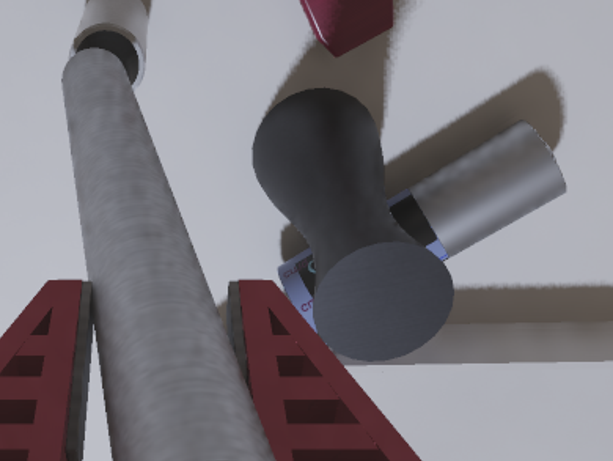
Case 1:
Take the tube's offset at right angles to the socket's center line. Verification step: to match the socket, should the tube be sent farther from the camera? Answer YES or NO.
NO
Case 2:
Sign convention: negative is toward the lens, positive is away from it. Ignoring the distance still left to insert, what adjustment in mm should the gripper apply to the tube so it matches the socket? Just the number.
-1.6
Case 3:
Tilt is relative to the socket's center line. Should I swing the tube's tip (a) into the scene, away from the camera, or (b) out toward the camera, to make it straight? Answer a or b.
b
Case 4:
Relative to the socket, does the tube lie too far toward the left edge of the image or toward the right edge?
It lies too far toward the left edge.
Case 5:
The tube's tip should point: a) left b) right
b
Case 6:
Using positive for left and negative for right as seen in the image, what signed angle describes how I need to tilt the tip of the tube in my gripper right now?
-8°
